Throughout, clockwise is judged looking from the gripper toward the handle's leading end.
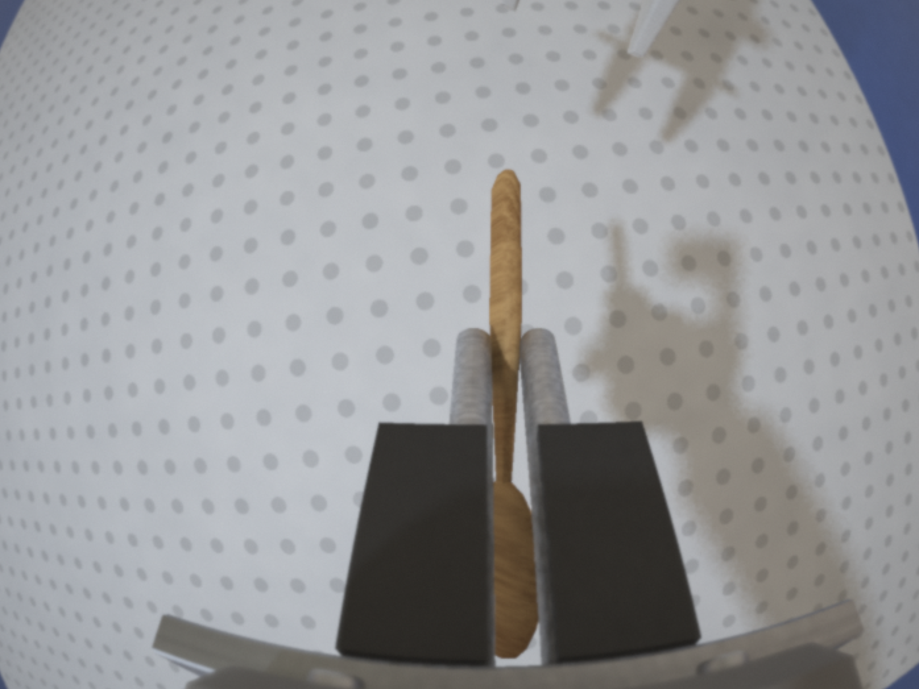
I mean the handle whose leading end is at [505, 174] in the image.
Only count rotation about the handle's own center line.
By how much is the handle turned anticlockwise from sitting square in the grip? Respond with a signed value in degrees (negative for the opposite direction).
-30.9
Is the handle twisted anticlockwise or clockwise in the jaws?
Clockwise
